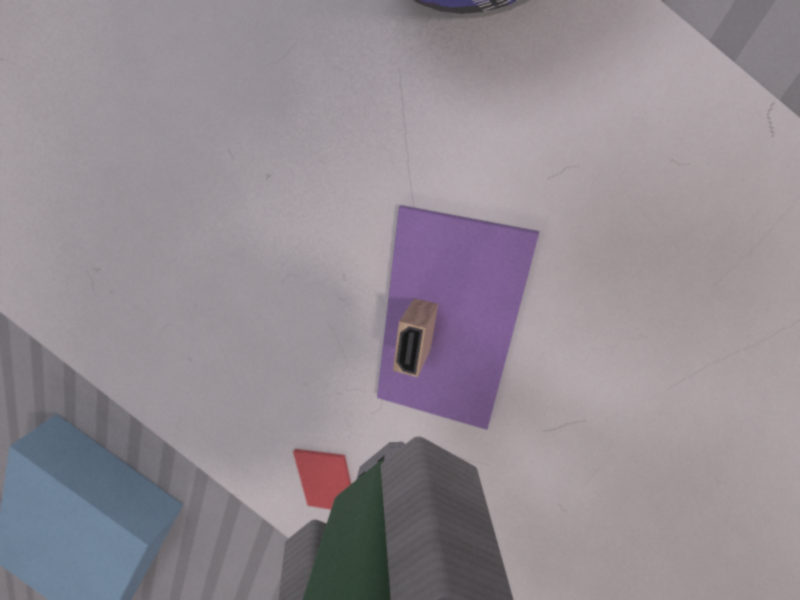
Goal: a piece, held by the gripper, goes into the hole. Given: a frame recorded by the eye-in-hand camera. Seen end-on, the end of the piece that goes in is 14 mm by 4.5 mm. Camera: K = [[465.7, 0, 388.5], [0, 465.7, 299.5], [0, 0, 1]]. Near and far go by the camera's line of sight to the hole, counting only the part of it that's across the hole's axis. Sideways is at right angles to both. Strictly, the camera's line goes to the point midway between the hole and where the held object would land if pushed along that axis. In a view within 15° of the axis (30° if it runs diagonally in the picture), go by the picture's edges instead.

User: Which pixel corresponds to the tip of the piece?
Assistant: [382, 460]
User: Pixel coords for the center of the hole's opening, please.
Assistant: [408, 350]
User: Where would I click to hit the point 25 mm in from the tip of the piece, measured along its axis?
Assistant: [359, 565]
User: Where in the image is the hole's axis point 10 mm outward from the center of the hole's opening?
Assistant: [399, 367]
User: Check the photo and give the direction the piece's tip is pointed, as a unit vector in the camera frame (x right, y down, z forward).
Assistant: [0.14, -0.38, 0.92]
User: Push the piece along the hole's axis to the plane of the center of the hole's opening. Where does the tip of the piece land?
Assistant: [430, 353]
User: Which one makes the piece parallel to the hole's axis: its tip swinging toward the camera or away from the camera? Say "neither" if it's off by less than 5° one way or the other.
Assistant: Toward
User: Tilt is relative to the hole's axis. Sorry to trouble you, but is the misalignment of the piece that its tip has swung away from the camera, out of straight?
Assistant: Yes
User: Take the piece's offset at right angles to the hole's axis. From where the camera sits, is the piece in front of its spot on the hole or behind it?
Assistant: in front
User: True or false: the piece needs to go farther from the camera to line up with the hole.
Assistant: True
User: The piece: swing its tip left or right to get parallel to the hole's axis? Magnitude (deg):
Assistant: Right, 8°
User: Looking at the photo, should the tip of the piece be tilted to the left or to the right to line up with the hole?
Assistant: To the right.
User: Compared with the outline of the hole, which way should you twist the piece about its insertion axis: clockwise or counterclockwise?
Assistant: Twist it counterclockwise.
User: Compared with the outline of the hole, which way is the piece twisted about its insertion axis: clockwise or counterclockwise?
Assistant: It's twisted clockwise.
